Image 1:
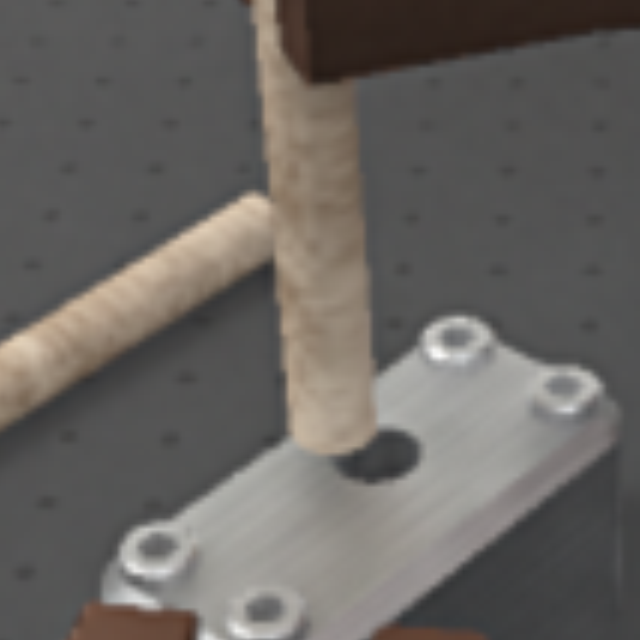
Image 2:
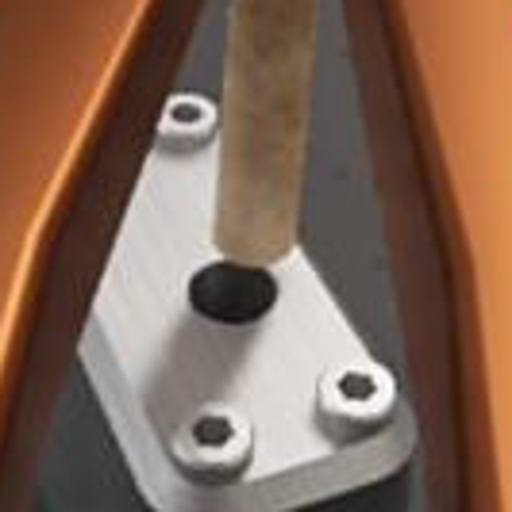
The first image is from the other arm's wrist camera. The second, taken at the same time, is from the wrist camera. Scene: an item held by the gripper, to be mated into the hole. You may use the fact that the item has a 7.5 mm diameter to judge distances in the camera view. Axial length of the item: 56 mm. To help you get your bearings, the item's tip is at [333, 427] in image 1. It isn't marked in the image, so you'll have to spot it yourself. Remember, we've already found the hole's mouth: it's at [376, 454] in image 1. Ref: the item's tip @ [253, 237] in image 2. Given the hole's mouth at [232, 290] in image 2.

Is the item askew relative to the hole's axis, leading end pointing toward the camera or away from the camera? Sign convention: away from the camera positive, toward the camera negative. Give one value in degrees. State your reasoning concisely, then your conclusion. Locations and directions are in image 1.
If it were straight, the item would be seen about 53° from end-on
It's seen about 53° from end-on
Its back end leans 53 - 53 = 0°
=> 0
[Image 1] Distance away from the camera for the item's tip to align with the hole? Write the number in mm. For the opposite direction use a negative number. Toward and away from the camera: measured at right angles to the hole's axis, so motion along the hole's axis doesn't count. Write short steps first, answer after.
Image 1: leading end at [333, 427], hole at [376, 454]
Image 2: leading end at [253, 237], hole at [232, 290]
Let g be the gap along the axis, d the offset away from image 1's camera, and s the offset to the right in image 1
s ≈ -3.6 mm
In image 1 it looks 2.6 mm out along the axis: 0.79 g + 0.61 d + 0.01 s = 2.6
In image 2 it looks 1.5 mm across the axis (right is positive): 0.95 d - 0.33 s = 1.5
Solving: g = 3.1 mm, d = 0.3 mm
=> -0.3
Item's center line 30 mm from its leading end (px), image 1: [311, 133]
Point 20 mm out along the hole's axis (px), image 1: [364, 265]
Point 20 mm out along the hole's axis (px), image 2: [249, 93]
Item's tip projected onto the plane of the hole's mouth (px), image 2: [251, 266]
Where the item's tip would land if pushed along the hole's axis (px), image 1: [335, 455]
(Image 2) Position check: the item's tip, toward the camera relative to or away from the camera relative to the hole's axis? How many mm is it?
Away, 3.3 mm
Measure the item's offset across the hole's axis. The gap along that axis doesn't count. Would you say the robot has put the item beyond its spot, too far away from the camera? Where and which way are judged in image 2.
Yes
